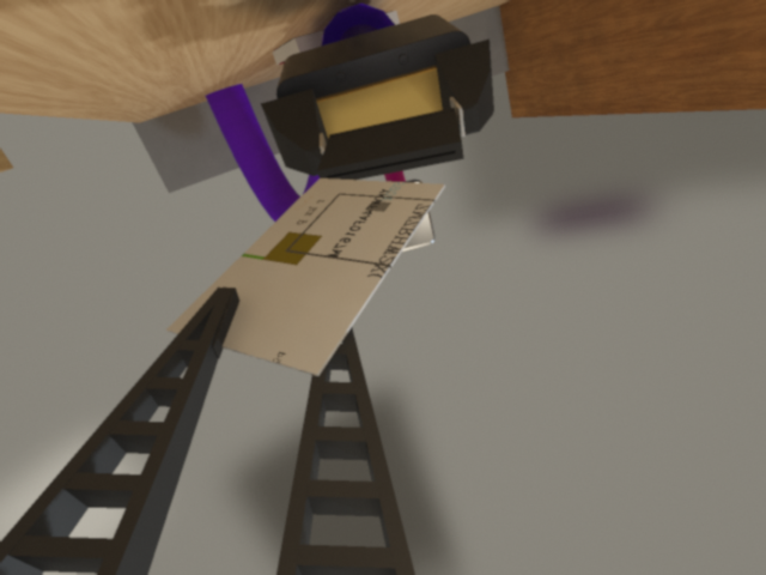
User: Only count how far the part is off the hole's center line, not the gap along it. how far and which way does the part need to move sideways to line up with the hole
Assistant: 3.6 mm right
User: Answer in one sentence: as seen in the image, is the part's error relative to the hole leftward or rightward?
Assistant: Its error is leftward.
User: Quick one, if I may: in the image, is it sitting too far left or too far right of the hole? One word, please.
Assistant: left
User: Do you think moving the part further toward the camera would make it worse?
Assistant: Yes
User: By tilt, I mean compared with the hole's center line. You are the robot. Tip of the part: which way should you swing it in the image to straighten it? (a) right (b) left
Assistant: b
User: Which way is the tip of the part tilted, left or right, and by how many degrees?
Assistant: Right, 22 degrees
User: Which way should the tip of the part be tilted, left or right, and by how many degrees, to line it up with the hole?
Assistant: Left, 22 degrees
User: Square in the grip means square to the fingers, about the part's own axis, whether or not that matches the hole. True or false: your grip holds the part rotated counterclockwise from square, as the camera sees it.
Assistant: True
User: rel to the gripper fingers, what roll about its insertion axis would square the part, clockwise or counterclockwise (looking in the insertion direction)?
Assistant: clockwise
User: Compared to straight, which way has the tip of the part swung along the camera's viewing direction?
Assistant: Toward the camera
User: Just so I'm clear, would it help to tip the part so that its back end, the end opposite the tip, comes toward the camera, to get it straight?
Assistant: Yes
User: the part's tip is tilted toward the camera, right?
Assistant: yes
